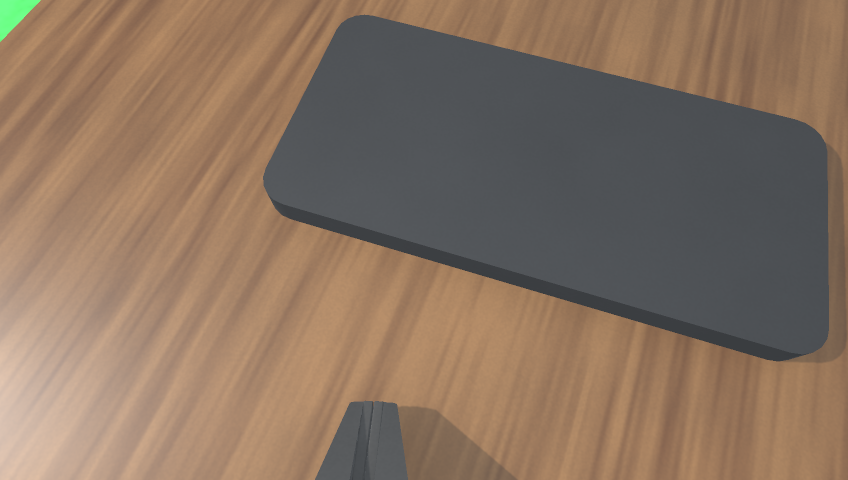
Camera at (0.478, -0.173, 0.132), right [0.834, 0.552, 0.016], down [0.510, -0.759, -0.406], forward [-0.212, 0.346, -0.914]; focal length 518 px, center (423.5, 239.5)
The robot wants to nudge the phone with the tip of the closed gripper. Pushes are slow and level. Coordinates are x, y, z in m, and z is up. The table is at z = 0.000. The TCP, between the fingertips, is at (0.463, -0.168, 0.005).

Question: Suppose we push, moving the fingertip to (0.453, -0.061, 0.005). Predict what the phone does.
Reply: It slides, and turns clockwise by about 20° (seen from above).
